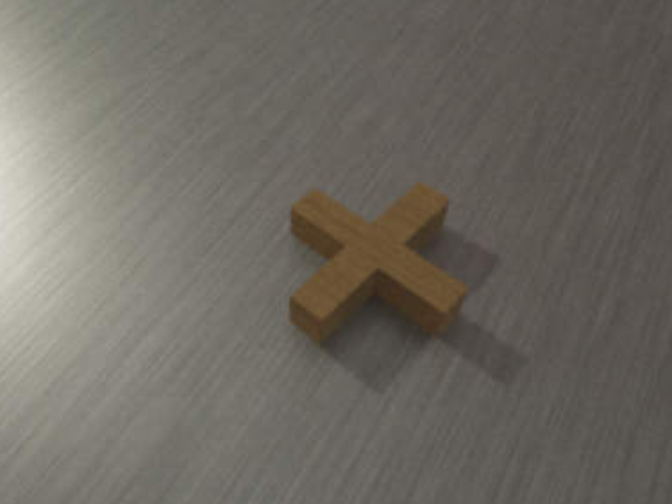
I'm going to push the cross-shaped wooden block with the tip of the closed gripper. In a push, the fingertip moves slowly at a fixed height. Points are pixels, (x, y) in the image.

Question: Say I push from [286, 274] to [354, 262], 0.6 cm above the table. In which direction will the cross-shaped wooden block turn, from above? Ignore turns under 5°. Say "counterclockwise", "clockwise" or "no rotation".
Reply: no rotation
